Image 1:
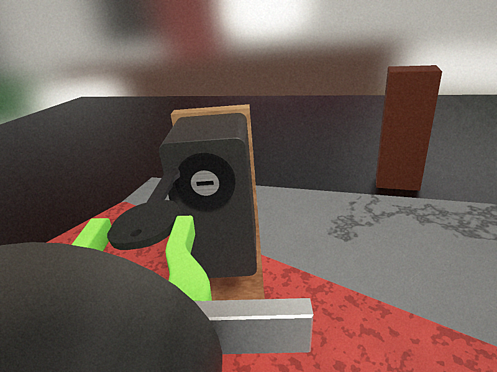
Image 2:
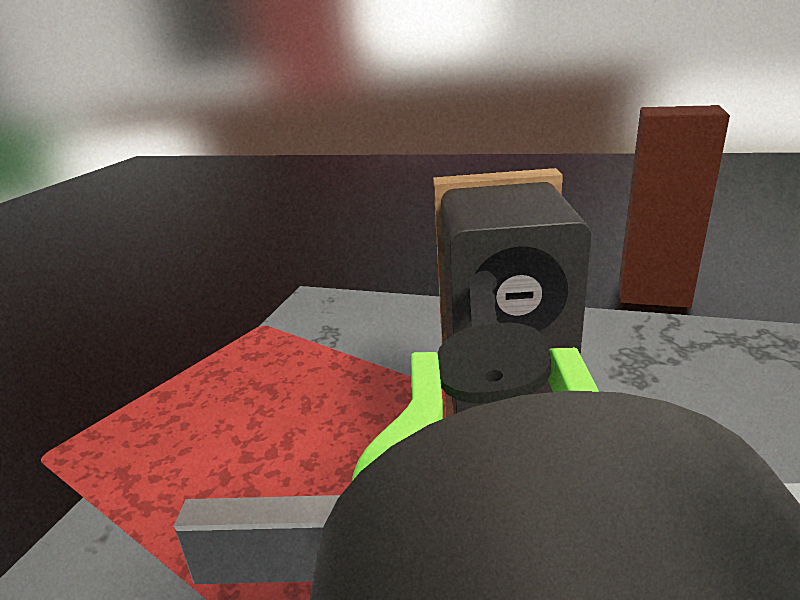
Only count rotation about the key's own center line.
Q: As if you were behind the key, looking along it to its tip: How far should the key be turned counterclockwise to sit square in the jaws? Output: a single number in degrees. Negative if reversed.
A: -10.1
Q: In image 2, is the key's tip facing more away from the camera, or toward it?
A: Away
